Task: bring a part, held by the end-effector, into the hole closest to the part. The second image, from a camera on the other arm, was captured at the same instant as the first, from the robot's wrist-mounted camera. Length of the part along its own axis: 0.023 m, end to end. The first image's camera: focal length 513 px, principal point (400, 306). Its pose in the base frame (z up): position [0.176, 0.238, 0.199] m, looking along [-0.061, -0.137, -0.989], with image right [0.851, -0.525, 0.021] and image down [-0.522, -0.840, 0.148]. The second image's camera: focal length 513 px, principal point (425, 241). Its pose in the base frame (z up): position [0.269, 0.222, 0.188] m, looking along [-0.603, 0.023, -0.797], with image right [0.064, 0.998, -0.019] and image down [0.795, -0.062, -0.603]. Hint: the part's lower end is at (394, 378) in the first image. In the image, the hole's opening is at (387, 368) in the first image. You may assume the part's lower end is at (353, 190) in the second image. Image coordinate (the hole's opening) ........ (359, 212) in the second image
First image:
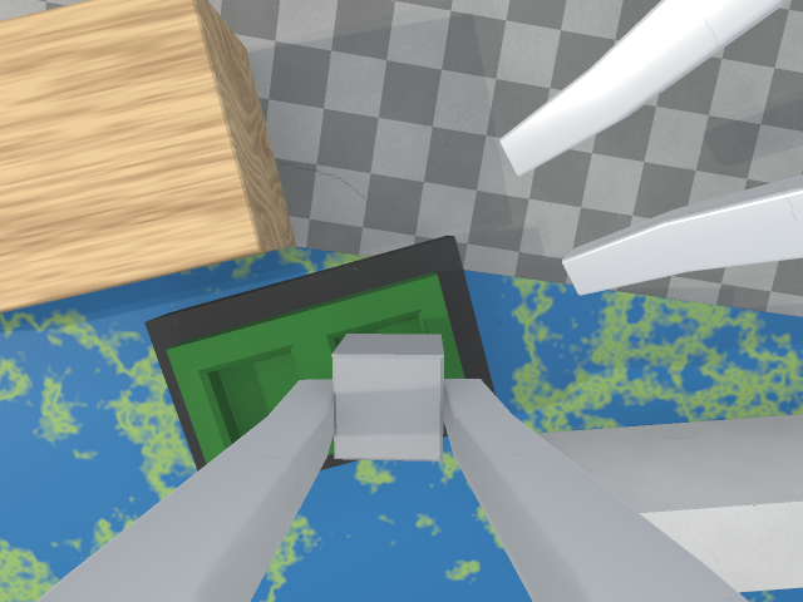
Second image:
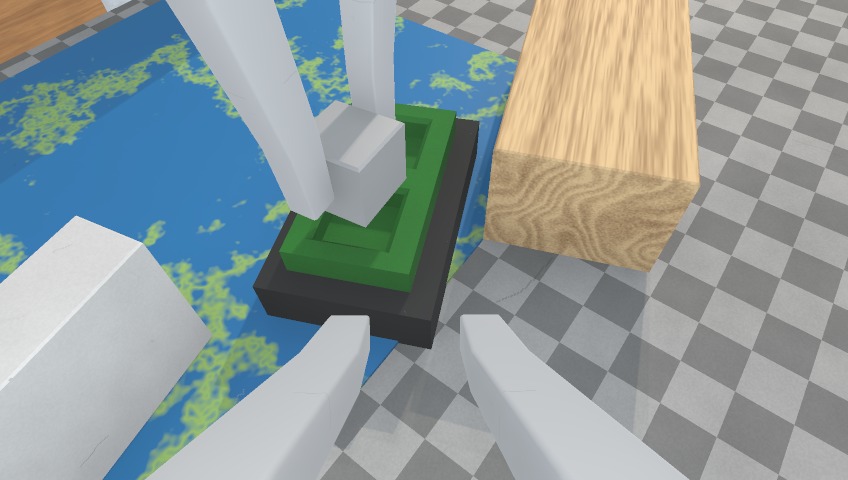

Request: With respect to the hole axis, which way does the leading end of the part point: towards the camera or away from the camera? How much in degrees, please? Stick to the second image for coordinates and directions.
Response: 3° towards
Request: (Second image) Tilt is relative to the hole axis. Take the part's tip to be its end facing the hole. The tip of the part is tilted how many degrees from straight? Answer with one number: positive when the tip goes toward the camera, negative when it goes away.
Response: +3°
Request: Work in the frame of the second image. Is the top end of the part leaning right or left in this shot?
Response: Right.
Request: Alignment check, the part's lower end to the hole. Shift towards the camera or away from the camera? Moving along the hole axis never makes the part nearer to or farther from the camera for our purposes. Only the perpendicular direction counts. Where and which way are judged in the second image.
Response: away
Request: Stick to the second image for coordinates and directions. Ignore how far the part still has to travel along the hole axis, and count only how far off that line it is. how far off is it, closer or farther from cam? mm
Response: closer, 2 mm
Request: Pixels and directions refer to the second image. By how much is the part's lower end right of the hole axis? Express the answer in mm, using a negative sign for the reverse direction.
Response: 0
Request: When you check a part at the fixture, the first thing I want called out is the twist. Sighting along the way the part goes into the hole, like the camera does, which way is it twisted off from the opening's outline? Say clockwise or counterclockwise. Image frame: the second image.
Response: clockwise
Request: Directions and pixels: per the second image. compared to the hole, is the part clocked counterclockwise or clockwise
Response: clockwise
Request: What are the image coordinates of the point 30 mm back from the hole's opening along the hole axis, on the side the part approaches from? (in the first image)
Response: (387, 403)
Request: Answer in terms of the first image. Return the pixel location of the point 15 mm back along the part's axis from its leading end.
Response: (390, 397)
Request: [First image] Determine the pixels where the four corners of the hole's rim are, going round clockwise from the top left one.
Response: (333, 339), (418, 315), (440, 397), (357, 420)
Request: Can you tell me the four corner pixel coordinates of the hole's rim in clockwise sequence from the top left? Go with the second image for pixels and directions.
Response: (336, 181), (404, 191), (385, 248), (311, 235)
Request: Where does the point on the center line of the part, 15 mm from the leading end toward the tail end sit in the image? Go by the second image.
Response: (348, 153)
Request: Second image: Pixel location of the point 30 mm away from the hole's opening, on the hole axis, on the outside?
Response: (346, 146)
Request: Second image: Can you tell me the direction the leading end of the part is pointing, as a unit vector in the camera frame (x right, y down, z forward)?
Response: [-0.01, 0.65, 0.76]
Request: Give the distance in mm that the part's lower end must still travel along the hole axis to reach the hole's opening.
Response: 13 mm
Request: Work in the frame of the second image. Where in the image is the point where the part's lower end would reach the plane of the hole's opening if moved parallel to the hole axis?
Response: (358, 217)
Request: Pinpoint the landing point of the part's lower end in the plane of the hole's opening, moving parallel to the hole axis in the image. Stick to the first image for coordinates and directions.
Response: (393, 365)
